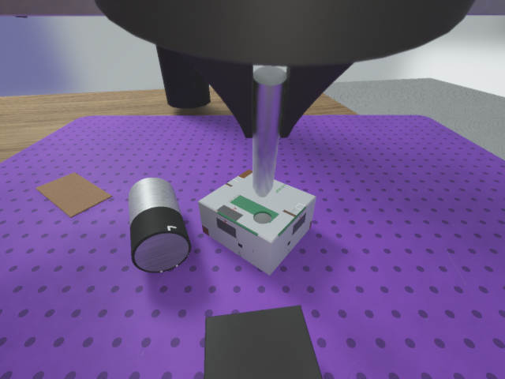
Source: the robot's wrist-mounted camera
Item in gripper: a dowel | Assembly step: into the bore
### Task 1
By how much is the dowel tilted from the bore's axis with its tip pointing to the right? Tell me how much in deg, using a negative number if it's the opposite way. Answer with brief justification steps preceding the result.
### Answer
Tip at (262, 191)
50 mm back along its center line: (266, 120)
If it were straight, that would be at (264, 99)
The difference has a component of 3.0 px to the right
At about 2.42 px/mm, that's 3.0 / 2.42 = 1.2 mm
Its upper end leans asin(1.2 / 50) = 1° that way, so its tip points to the left
=> -1

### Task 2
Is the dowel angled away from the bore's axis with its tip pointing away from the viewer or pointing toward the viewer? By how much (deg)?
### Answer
21° away
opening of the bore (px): (262, 217)
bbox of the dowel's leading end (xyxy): [255, 185, 269, 197]
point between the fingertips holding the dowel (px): (266, 134)
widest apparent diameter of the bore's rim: 19 px
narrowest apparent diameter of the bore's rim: 13 px
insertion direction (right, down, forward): [0.00, 0.82, 0.58]
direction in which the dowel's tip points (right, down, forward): [0.00, 0.56, 0.83]
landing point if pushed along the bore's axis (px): (261, 218)
